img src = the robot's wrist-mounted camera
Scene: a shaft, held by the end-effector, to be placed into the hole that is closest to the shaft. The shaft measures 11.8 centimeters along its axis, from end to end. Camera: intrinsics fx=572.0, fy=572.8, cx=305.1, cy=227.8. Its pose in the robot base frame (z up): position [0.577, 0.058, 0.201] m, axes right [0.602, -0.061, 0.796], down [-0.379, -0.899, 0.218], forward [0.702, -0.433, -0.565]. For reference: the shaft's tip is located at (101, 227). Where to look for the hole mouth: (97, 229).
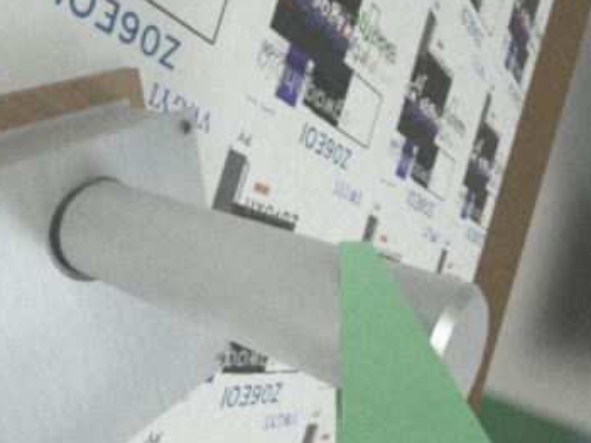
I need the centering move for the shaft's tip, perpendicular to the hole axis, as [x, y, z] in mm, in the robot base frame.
[-0.2, -1.3, 0.0]
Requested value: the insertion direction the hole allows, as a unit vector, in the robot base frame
[0.00, 0.00, -1.00]
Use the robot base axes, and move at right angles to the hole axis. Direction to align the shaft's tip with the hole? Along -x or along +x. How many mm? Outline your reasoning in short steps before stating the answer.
Move down in the image ≈ 1.1 mm, along [-0.65, -0.76, 0.00]
Move farther from the camera ≈ 0.7 mm, along [0.76, -0.65, 0.00]
x: 1.1 × -0.65 + 0.7 × 0.76 = -0.2 mm
Answer: 0.2 mm -x
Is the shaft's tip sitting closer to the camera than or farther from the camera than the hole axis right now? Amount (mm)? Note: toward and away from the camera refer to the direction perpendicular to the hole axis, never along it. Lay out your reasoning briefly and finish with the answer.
Leading end at (101, 227), hole at (97, 229)
Gap along the axis ≈ 2.3 mm
Pushed straight in, it lands at (96, 225)
Its miss has a component of 1.8 px closer to the camera
Scale that way ≈ 2.71 px/mm
Offset = 1.8 / 2.71 = 0.7 mm
Answer: 0.7 mm closer
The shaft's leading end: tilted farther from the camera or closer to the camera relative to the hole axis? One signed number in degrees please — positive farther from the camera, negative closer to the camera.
0
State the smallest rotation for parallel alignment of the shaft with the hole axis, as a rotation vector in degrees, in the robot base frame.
[0, 0, 0]
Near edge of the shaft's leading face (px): (66, 214)
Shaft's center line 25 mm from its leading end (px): (153, 246)
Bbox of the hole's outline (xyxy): [52, 182, 136, 275]
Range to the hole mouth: 19.1 cm
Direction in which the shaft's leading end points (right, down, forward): [-0.80, -0.22, 0.56]
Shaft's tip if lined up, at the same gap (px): (101, 231)
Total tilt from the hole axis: 0°
